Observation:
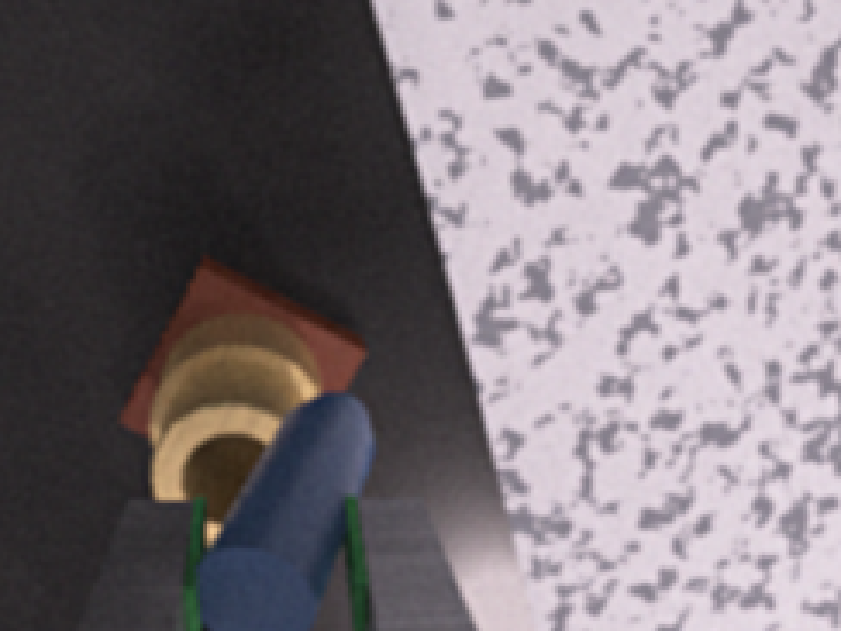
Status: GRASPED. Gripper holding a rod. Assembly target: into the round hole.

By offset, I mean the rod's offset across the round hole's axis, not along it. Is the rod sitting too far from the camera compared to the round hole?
No

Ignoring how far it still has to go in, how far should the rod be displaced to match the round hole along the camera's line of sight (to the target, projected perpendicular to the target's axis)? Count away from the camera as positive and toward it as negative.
+8.7 mm

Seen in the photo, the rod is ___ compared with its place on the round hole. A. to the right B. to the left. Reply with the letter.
A

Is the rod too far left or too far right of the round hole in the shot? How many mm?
Right, 12.6 mm

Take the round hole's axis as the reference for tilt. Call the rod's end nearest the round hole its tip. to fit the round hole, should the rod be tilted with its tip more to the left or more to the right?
left

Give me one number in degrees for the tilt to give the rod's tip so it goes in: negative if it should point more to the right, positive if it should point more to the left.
+14°

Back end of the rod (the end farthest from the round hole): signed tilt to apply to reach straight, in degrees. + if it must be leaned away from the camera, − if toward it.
-4°

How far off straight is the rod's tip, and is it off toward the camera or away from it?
4°, toward the camera
